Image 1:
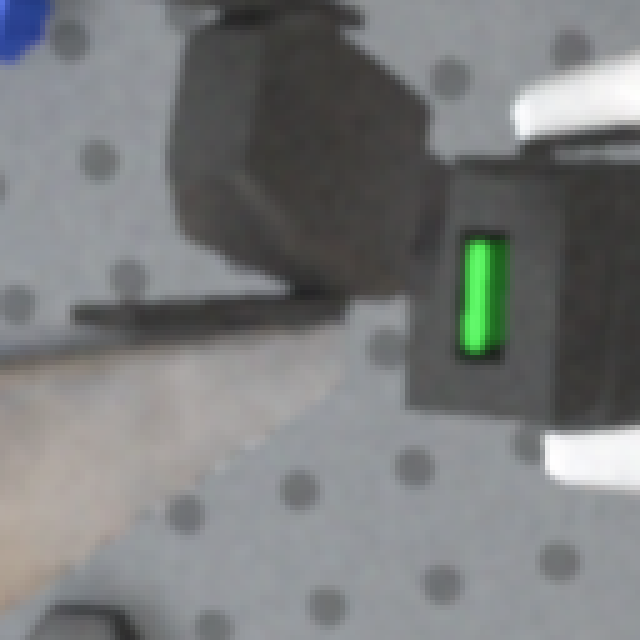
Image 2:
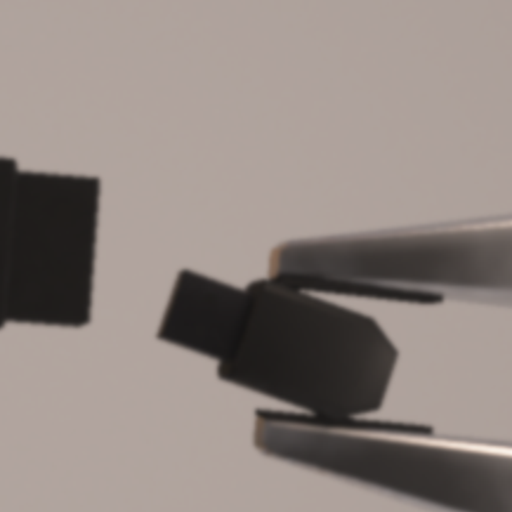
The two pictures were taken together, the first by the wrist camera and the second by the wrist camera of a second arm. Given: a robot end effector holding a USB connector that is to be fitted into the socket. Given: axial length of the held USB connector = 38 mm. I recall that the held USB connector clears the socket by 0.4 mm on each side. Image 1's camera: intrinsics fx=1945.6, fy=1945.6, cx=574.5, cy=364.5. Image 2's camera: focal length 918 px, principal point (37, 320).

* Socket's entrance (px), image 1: (482, 296)
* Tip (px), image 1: (420, 230)
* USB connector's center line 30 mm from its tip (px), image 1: (263, 133)
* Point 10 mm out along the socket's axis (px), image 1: (440, 304)
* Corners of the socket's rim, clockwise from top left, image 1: (458, 226), (511, 230), (505, 367), (452, 362)
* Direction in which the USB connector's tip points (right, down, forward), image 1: [0.30, 0.17, 0.94]
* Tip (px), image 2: (169, 303)
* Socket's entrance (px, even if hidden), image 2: (90, 256)
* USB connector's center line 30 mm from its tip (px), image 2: (339, 365)
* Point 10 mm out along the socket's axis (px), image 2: (151, 261)
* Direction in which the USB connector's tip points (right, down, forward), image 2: [-0.94, -0.34, -0.04]
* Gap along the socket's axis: 13.6 mm
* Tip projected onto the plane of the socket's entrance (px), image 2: (87, 296)
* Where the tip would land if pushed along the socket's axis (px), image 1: (478, 226)
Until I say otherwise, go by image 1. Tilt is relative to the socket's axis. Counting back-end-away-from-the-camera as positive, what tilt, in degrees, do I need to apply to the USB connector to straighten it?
2 degrees
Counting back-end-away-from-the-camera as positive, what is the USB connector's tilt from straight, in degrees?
-2 degrees
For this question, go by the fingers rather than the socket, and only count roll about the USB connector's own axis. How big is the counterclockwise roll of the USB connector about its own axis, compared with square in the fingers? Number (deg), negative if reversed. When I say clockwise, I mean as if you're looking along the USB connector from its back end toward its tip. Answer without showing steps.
0
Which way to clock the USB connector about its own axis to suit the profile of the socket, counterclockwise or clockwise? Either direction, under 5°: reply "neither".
neither
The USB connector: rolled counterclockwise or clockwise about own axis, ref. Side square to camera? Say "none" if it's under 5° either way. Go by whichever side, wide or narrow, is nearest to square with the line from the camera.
Counterclockwise
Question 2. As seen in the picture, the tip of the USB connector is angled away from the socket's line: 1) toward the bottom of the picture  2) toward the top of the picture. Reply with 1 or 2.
1
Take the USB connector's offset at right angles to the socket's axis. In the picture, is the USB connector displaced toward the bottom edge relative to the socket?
No
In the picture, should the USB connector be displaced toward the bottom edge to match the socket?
Yes
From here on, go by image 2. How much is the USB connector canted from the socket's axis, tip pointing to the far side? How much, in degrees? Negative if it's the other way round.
1
